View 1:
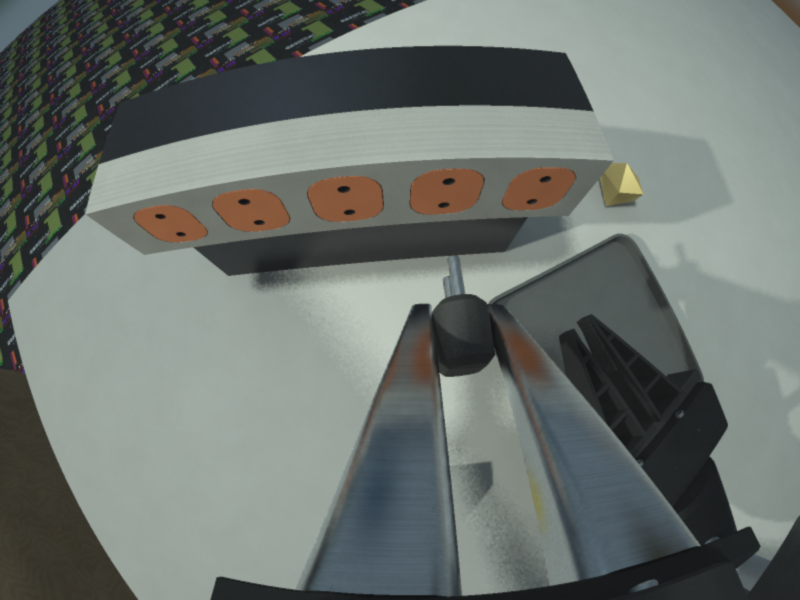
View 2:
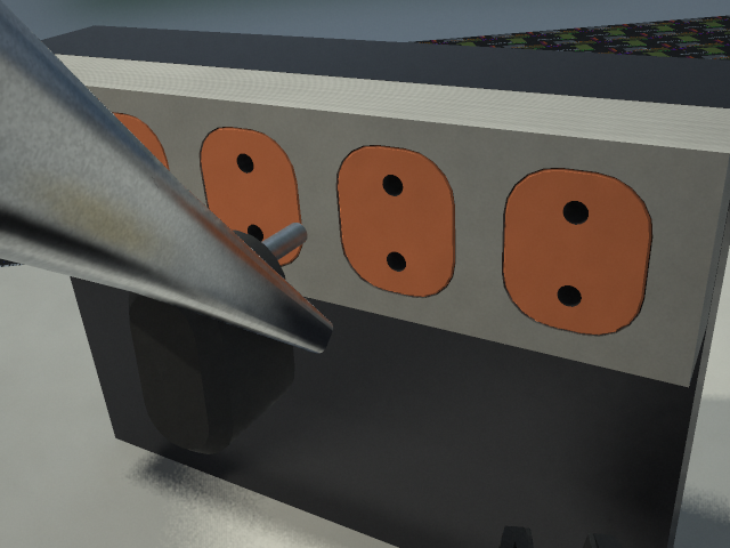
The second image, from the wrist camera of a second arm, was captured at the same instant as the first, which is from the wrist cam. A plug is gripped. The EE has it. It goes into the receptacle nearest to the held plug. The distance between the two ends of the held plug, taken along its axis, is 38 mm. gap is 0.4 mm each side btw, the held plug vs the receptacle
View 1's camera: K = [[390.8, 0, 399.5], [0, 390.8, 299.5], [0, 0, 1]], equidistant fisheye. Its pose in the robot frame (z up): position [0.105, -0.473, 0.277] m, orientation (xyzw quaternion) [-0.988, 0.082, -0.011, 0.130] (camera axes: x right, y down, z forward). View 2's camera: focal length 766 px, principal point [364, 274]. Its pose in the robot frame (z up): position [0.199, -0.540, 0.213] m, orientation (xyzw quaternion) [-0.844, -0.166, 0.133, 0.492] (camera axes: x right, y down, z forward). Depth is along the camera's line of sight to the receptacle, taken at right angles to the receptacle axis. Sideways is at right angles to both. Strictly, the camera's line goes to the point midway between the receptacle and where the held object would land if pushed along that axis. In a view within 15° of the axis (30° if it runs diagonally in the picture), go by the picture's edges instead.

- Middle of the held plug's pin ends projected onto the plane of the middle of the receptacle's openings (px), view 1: [439, 191]
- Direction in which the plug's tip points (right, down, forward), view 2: [0.48, -0.39, 0.79]
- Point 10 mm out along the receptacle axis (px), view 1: [449, 215]
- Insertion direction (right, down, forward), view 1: [-0.09, -0.96, 0.26]
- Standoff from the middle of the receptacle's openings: 33.0 mm
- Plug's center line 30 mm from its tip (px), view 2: [203, 350]
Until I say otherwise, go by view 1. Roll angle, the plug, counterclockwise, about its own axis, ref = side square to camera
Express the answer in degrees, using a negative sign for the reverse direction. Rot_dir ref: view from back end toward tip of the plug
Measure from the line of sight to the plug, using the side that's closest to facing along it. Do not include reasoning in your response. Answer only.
-10
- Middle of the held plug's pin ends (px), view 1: [450, 268]
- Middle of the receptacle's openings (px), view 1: [446, 193]
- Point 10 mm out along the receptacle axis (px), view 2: [373, 243]
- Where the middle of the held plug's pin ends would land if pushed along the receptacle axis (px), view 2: [381, 211]
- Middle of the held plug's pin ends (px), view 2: [302, 277]
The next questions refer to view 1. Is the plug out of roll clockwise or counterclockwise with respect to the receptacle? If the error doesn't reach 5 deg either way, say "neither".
neither
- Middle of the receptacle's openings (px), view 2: [394, 224]
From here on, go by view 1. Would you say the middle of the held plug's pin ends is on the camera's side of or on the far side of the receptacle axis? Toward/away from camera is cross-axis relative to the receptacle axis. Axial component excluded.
Camera's side
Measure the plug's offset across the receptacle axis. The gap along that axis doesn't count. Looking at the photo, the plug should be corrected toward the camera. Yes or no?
No
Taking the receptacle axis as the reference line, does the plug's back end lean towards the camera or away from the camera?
Towards
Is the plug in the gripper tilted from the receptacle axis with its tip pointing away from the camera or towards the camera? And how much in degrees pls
Away, 4 deg
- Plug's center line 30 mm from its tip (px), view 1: [461, 347]
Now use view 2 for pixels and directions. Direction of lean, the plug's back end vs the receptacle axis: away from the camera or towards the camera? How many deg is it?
Towards, 3 deg
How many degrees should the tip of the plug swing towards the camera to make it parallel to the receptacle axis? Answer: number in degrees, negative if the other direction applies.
3
